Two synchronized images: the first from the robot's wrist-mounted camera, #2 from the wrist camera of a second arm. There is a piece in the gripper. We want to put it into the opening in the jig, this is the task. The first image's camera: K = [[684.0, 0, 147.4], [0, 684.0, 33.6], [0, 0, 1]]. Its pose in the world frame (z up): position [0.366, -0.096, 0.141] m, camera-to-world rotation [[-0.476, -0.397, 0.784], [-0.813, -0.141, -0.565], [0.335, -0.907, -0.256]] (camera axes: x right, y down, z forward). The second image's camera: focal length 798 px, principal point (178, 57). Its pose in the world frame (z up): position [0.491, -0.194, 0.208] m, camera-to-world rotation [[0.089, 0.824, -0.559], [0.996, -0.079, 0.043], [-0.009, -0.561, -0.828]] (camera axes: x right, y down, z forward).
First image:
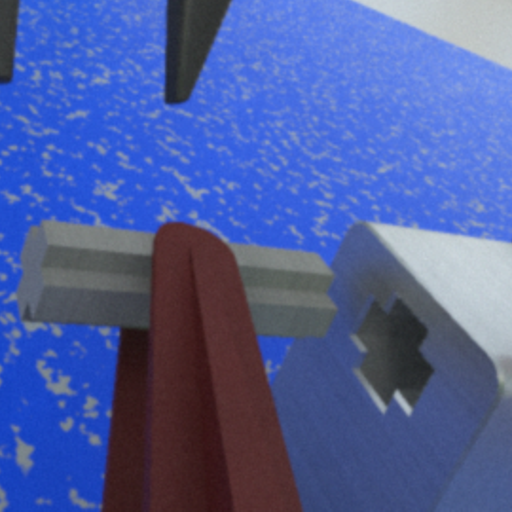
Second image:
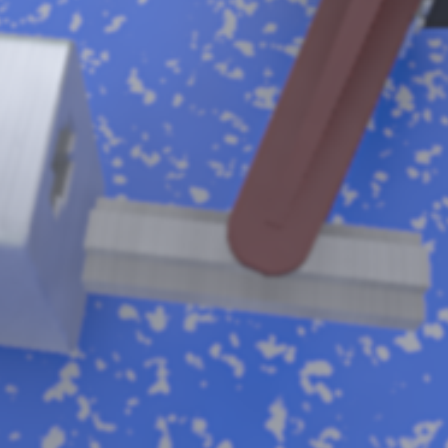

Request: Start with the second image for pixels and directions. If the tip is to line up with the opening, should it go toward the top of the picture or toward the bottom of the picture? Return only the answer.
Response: Up
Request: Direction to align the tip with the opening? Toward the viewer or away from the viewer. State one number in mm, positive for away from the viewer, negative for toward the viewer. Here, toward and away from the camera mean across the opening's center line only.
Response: 5.0
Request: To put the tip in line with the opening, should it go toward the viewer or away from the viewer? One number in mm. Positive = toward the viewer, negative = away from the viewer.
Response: -5.0
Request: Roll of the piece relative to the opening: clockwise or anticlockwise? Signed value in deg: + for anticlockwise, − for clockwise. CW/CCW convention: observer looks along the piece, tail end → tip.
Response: 0
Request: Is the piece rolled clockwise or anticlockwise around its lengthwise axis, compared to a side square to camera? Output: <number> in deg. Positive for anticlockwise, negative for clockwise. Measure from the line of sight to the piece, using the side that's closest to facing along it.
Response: -20
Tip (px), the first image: (310, 295)
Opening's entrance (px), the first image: (388, 350)
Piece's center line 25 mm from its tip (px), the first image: (202, 285)
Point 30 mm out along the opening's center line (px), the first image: (252, 343)
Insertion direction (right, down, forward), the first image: [0.90, 0.22, 0.39]
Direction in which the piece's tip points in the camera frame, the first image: [0.90, 0.22, 0.39]
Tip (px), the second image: (92, 243)
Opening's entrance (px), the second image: (63, 163)
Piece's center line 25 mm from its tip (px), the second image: (230, 259)
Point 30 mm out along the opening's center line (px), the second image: (220, 180)
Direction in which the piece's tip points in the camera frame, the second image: [-0.99, -0.10, 0.08]
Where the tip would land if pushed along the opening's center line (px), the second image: (47, 238)
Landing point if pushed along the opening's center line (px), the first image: (343, 298)
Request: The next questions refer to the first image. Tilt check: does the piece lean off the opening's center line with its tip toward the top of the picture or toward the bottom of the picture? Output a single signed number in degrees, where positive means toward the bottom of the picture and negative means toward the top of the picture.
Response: 0
